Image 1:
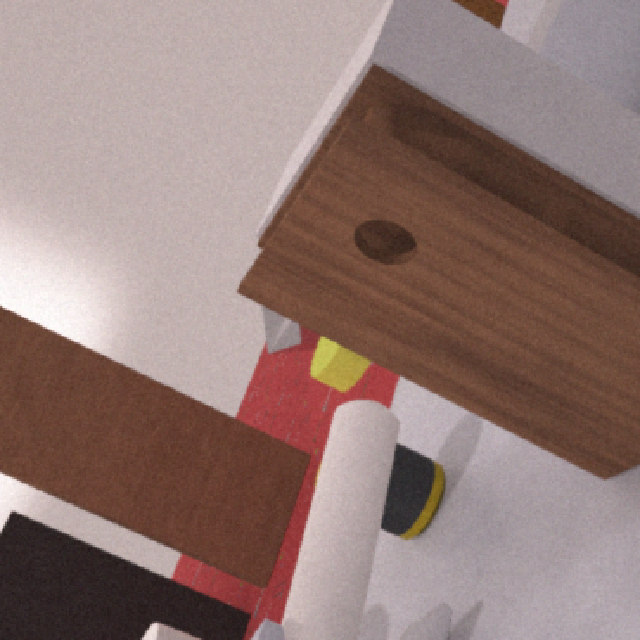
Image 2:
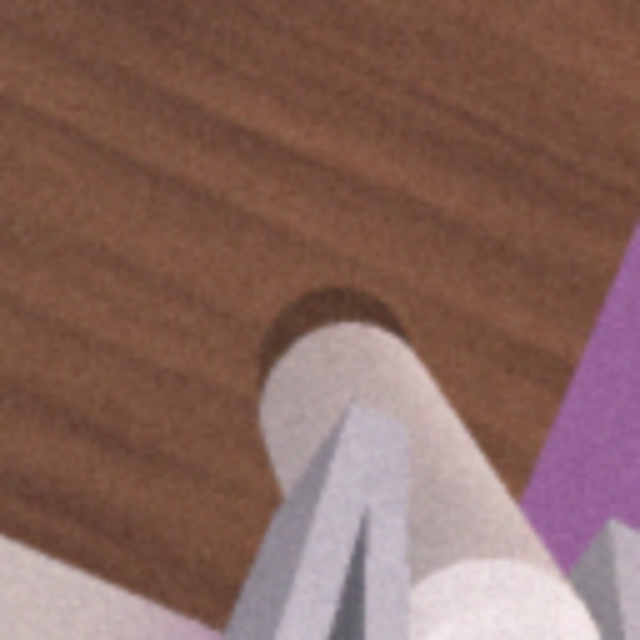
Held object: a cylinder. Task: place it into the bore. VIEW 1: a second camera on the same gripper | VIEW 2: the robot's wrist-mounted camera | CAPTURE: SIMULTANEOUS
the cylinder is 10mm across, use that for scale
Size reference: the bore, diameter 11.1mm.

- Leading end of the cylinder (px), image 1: (368, 413)
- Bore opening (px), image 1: (385, 242)
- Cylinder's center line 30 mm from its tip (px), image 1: (327, 595)
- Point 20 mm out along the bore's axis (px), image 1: (353, 335)
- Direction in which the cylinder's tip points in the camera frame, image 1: [0.21, -0.76, 0.61]
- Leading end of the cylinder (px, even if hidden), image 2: (344, 406)
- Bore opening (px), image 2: (334, 367)
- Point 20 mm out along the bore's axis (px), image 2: (395, 404)
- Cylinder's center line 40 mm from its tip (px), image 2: (447, 612)
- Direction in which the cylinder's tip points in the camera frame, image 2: [-0.18, 0.05, 0.98]
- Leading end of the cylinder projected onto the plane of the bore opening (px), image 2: (254, 345)
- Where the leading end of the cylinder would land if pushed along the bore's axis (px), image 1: (417, 256)
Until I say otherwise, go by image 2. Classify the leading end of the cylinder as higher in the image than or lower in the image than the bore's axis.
Higher
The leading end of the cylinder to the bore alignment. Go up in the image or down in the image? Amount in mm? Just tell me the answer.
Down, 1.7 mm
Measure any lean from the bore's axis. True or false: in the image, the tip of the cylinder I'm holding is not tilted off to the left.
True
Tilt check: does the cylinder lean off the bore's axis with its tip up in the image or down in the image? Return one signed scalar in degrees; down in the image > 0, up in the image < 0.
-5
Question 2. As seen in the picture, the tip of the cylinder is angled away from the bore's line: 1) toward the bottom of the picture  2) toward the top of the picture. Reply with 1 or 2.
2
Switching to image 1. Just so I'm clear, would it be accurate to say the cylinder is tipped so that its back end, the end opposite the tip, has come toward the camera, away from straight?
Yes
